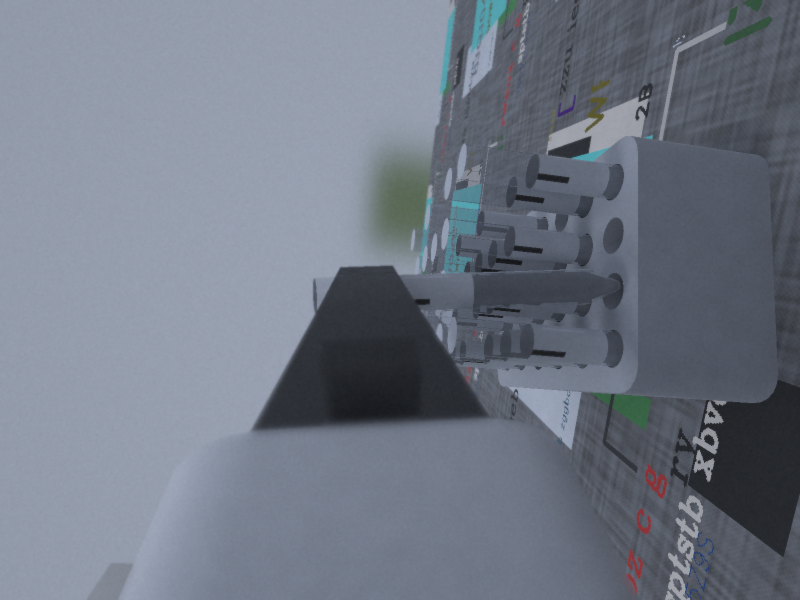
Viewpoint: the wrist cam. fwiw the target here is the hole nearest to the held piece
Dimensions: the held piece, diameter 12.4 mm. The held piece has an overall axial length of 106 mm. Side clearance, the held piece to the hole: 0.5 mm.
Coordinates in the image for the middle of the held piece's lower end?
[618, 285]
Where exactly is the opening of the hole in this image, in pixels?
[612, 291]
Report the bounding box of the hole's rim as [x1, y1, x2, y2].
[602, 272, 623, 309]
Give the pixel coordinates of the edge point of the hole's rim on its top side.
[615, 272]
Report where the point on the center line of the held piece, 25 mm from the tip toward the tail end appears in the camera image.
[549, 287]
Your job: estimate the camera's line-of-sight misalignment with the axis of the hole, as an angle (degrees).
59
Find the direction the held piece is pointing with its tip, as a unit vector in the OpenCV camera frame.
[1.00, -0.04, 0.07]
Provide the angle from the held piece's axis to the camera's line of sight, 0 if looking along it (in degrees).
62
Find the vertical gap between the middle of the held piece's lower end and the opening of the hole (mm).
0.4
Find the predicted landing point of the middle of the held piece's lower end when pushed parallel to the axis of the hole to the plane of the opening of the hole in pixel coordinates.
[619, 285]
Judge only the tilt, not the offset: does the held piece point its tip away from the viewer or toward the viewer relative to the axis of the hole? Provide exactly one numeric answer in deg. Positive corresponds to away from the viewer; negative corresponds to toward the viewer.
-3
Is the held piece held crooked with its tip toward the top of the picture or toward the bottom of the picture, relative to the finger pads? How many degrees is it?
0°
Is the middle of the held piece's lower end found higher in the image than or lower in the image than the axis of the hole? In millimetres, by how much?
2.3 mm higher
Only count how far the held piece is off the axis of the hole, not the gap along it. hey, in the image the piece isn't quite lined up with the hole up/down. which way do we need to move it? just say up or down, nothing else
down
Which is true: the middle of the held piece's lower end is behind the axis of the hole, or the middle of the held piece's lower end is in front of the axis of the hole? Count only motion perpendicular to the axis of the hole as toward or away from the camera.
In front
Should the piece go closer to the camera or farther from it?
Farther
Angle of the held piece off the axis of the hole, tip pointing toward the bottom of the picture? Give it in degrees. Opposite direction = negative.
-8
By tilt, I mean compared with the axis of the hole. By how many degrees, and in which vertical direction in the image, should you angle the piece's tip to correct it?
8° down
